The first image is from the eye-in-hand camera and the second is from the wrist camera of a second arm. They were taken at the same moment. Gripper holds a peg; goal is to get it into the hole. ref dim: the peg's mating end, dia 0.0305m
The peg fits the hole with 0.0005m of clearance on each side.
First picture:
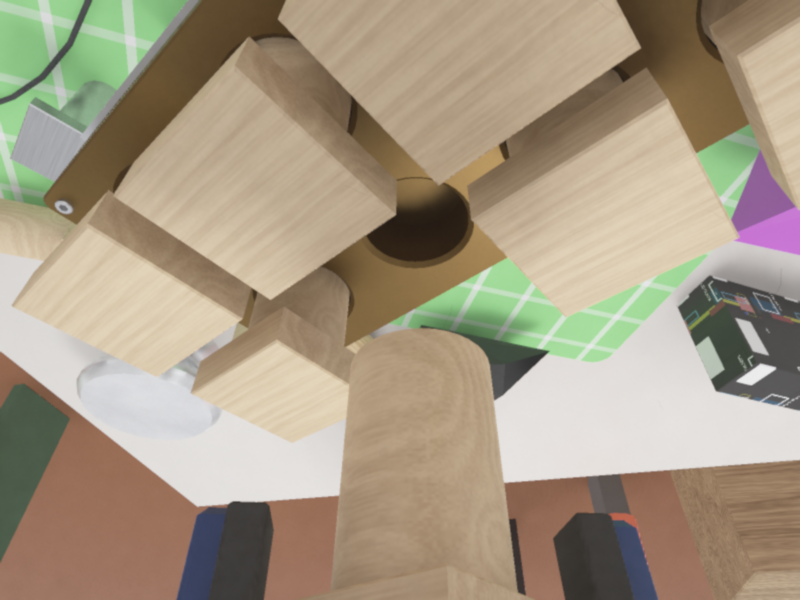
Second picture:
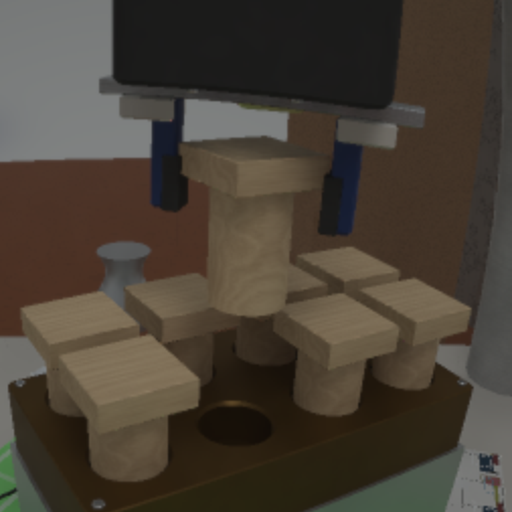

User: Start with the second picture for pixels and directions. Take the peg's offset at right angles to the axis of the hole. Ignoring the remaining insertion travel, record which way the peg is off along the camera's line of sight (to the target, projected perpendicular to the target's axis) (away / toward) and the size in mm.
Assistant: Away, 3.7 mm
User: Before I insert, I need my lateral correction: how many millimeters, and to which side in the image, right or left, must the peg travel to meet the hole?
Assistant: 0.9 mm, left
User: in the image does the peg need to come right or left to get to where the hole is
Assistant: left
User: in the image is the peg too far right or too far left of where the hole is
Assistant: too far right
